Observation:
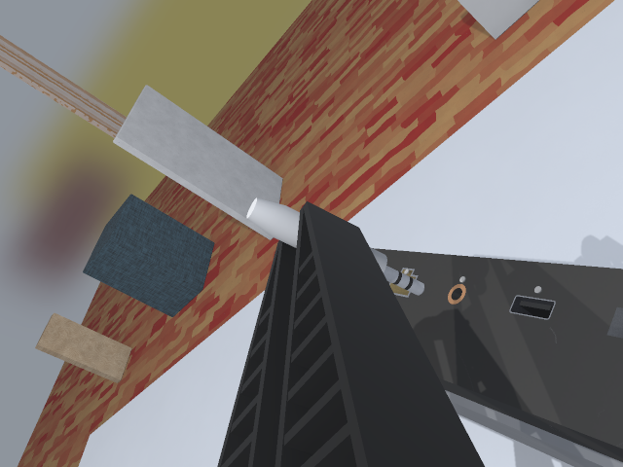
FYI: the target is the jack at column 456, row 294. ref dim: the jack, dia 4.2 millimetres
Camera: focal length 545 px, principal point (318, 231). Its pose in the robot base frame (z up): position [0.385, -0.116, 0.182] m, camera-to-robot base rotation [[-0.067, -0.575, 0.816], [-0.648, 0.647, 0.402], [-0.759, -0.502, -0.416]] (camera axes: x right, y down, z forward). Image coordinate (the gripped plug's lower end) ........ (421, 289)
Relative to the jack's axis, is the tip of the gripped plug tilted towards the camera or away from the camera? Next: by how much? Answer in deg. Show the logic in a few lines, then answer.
If it were straight, the gripped plug would be seen about 53° from end-on
It's seen about 60° from end-on
Its back end leans 60 - 53 = 7° away from the camera, so its tip points towards the camera
So: 7° towards

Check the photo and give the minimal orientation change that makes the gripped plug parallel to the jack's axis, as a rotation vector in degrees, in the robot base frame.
[9, -3, 0]

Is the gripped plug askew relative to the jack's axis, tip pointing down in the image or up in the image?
Up

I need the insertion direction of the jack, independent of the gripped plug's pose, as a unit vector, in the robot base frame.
[0.00, 0.00, -1.00]

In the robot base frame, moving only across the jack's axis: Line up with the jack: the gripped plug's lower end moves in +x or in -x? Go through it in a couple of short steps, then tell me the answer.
Move down in the image ≈ -4.6 mm, along [-0.41, 0.91, 0.00]
Move away from the camera ≈ 15.2 mm, along [0.91, 0.41, 0.00]
x: -4.6 × -0.41 + 15.2 × 0.91 = 15.7 mm
So: +x

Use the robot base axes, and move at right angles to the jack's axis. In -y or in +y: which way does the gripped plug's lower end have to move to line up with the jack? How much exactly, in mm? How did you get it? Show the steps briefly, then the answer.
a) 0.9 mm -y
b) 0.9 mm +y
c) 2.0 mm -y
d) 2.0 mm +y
Move down in the image ≈ -4.6 mm, along [-0.41, 0.91, 0.00]
Move away from the camera ≈ 15.2 mm, along [0.91, 0.41, 0.00]
y: -4.6 × 0.91 + 15.2 × 0.41 = 2.0 mm
So: d

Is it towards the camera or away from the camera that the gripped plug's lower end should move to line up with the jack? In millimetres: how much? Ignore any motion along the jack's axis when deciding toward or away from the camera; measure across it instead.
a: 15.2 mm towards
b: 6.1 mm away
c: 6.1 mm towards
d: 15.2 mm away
d
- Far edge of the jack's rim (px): (453, 291)
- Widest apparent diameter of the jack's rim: 14 px
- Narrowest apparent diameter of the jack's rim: 9 px
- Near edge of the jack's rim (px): (460, 296)
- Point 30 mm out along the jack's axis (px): (387, 245)
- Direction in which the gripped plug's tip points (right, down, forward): [0.86, 0.42, 0.31]
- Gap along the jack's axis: 23.0 mm
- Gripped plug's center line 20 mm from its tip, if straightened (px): (366, 252)
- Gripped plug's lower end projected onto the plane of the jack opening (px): (477, 327)
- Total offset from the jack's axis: 15.9 mm
